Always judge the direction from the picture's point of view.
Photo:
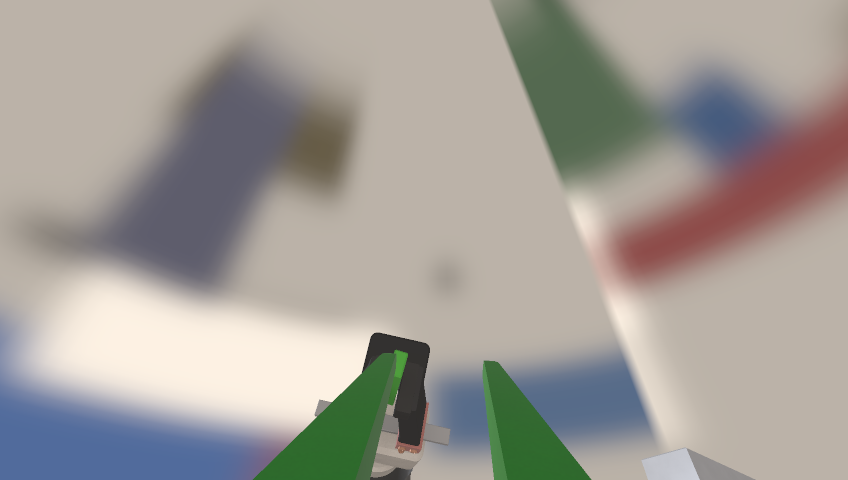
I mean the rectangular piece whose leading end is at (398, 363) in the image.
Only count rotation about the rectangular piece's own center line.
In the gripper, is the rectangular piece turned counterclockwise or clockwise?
Clockwise
